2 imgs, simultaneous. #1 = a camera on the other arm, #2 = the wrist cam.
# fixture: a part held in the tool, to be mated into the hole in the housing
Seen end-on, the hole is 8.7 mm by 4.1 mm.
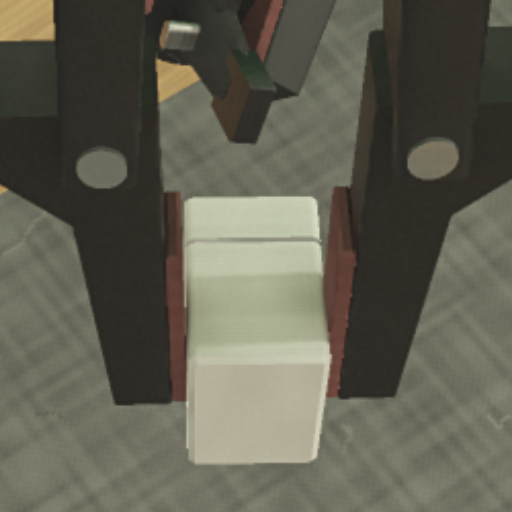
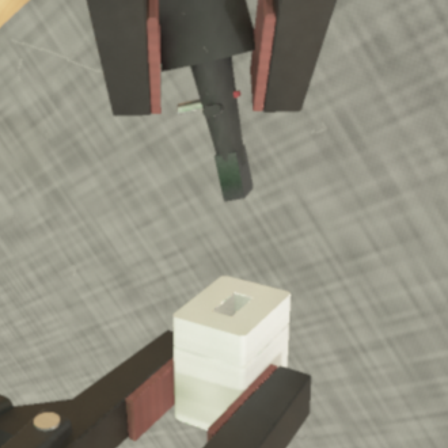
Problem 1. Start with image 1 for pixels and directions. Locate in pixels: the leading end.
[253, 117]

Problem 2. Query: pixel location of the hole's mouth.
[247, 258]

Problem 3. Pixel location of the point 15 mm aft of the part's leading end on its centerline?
[218, 48]

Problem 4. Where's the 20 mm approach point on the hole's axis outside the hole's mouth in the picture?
[241, 143]

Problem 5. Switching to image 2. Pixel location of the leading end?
[239, 195]

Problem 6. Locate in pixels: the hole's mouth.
[232, 304]

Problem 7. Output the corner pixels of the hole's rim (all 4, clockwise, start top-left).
[212, 310], [234, 292], [252, 297], [231, 316]

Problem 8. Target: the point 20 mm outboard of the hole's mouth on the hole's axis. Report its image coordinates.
[234, 208]

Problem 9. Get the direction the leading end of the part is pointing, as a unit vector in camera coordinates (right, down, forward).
[0.23, 0.95, 0.23]

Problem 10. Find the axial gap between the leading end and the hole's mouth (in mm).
23.3

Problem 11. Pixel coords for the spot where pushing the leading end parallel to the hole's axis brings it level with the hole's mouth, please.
[237, 309]

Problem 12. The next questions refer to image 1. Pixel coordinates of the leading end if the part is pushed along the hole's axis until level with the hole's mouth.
[261, 251]

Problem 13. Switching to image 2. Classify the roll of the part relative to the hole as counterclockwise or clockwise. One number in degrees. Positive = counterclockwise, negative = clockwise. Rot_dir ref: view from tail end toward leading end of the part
+18

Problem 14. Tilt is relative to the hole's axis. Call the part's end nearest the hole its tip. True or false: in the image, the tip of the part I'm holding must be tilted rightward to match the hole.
False

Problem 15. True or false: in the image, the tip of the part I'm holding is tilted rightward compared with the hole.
True

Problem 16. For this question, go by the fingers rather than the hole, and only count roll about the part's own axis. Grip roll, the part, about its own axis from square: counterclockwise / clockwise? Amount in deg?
16 degrees clockwise

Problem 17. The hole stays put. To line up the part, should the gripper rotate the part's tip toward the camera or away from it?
Rotate the tip 11° away from the camera.

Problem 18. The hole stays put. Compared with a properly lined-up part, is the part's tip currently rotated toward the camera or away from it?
The tip is rotated 11° toward the camera.

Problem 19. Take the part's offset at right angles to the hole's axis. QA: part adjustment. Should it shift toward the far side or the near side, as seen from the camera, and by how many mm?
Far side, 1.9 mm

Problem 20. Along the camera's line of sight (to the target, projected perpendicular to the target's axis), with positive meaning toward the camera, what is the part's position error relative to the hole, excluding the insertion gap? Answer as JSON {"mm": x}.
{"mm": 1.9}

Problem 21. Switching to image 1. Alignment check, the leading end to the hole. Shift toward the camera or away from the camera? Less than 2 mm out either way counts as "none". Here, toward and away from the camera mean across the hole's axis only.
none
